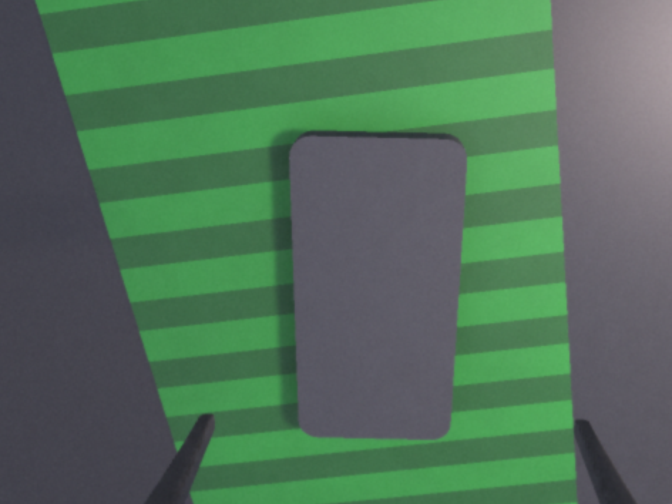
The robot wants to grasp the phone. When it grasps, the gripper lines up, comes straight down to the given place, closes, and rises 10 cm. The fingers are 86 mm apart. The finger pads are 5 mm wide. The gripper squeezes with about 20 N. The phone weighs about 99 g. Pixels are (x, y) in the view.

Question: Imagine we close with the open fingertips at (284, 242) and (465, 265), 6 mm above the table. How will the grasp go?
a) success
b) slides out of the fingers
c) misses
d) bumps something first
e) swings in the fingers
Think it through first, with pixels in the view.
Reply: Way in: clear.
The fingers overlap it by 4 mm from their tips.
Width at the pads: 78 mm
Once gripped, the pads press on it about 5° from head-on.
Weight: about 99 g
Center of mass: (376, 296), 23 mm horizontally from the middle of where it's gripped
The pads can hold that.
Answer: a
